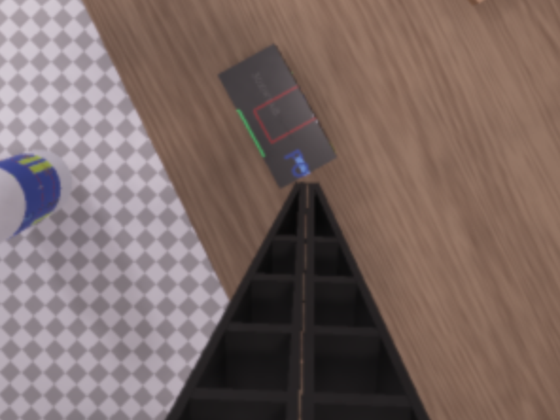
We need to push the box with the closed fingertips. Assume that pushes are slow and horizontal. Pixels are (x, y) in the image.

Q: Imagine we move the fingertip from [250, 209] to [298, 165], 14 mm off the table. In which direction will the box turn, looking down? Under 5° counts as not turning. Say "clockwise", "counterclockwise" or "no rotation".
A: counterclockwise
